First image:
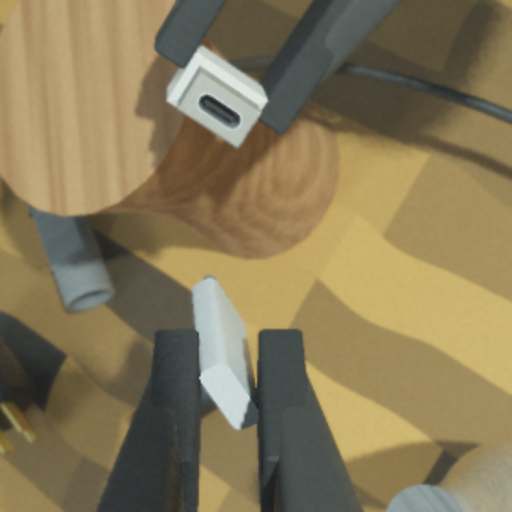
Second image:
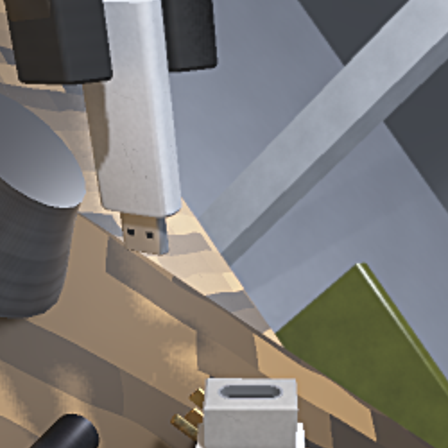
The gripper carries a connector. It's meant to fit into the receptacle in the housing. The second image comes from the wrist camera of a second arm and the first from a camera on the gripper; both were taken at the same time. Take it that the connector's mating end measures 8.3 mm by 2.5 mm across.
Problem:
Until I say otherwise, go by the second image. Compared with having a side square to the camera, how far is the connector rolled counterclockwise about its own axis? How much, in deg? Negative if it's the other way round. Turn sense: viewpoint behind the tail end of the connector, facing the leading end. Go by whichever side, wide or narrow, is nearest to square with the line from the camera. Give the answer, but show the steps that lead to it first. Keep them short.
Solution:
Across its leading end, its midline runs from (126, 246) to (168, 253)
Square to the camera, that would run from (122, 252) to (171, 247)
So it's rolled about 35° clockwise
So: -35

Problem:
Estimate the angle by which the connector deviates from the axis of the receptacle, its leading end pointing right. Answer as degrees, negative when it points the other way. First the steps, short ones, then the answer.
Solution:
Leading end at (147, 250)
30 mm back along its center line: (121, 53)
If it were straight, that would be at (131, 54)
The difference has a component of 10.6 px left
At about 6.93 px/mm, that's 10.6 / 6.93 = 1.5 mm
Its tail end leans asin(1.5 / 30) = 3° that way, so its leading end points right
So: 3

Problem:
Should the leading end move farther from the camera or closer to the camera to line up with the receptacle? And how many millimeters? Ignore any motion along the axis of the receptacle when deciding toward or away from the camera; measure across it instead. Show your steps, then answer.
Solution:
The second image: leading end at (147, 250), receptacle at (250, 391)
The first image: leading end at (216, 290), receptacle at (219, 111)
Let g be the gap along the axis, d the offset away from the second image's camera, and s the offset to the right in the second image
s ≈ -15.3 mm
In the second image it looks 23.4 mm out along the axis: 0.83 g + 0.55 d + 0.04 s = 23.4
In the first image it looks -7.3 mm across the axis (right is positive): -0.65 d - 0.76 s = -7.3
Solving: g = 9.6 mm, d = 29.1 mm
So: 29.1 mm closer

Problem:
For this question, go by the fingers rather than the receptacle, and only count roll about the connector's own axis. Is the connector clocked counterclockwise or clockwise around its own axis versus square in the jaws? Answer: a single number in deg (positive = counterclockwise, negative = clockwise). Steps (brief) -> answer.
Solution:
Across its leading end, its midline runs from (126, 246) to (168, 253)
Square in the fingers, that would run from (135, 242) to (159, 257)
So it's rolled about 29° counterclockwise
So: 29

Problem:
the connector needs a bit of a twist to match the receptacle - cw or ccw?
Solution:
ccw

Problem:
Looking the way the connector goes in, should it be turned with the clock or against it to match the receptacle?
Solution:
Against it

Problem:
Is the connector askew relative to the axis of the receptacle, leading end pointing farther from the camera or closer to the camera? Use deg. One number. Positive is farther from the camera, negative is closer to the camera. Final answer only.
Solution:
-2

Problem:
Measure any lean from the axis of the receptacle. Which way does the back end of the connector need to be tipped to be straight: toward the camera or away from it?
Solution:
The back end needs to be tipped toward the camera.

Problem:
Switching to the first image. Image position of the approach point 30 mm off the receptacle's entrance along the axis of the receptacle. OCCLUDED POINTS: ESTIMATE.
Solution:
(227, 154)

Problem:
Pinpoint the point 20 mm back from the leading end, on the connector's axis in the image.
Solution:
(223, 342)

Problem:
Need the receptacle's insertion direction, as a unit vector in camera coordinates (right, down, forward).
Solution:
[-0.04, -0.48, 0.87]

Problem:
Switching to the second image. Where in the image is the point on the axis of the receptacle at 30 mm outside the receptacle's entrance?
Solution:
(251, 194)

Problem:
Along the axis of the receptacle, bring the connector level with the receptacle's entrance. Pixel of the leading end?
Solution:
(151, 301)

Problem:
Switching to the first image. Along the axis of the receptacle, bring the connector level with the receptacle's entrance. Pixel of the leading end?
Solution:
(214, 272)

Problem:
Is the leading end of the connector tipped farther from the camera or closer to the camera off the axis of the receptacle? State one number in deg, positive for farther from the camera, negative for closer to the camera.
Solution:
-4

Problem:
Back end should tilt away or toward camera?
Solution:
toward
